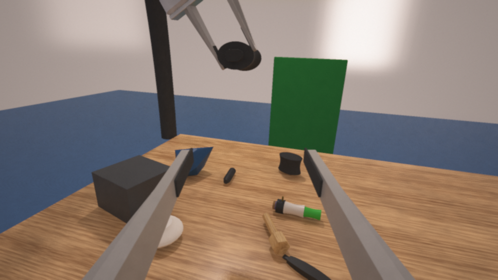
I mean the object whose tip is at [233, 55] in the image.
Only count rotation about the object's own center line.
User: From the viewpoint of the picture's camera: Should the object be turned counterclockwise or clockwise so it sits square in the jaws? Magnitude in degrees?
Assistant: Counterclockwise, 30 deg
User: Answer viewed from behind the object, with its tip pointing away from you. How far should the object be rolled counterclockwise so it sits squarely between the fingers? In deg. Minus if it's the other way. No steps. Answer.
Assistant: -30
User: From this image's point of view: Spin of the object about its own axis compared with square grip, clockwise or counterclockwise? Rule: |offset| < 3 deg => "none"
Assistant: Clockwise
